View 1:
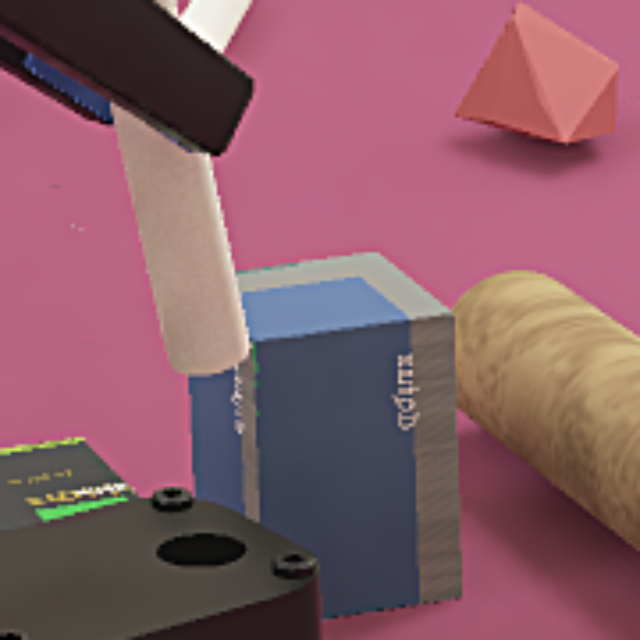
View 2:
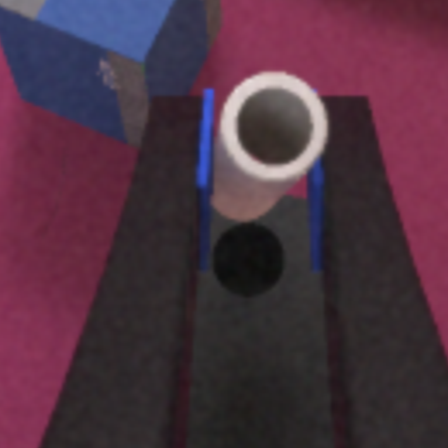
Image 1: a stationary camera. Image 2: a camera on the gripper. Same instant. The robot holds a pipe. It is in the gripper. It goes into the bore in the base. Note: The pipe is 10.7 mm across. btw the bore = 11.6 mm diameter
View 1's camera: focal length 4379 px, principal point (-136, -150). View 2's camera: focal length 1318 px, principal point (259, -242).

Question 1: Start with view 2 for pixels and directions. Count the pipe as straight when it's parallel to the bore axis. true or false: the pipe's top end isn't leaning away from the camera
true

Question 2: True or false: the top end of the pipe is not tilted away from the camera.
True

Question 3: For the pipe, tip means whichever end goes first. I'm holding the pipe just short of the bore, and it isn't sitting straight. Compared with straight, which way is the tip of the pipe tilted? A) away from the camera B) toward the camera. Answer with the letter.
A

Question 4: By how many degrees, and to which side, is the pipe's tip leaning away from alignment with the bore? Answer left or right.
3 degrees, left

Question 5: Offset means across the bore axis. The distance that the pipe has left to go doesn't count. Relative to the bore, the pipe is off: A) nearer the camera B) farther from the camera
B

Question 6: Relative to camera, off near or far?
Far
